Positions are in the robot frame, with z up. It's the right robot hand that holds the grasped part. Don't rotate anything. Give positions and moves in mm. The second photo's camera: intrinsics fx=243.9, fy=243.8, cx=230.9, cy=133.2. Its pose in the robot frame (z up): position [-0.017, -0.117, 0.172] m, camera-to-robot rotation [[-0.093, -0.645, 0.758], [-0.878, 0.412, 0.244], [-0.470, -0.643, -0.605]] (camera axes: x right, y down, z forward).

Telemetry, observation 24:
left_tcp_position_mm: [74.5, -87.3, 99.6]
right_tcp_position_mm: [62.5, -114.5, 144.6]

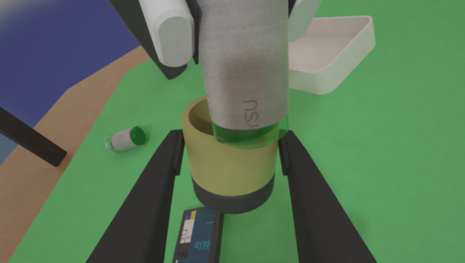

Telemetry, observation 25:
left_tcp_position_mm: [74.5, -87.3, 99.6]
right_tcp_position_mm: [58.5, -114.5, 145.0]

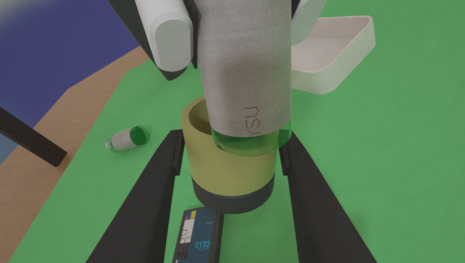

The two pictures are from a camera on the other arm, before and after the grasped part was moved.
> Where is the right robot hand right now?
[58.5, -114.5, 145.0]

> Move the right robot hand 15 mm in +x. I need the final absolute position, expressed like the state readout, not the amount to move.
[73.5, -114.5, 145.0]

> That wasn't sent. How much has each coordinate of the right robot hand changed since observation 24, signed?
[-4.0, 0.0, 0.4]
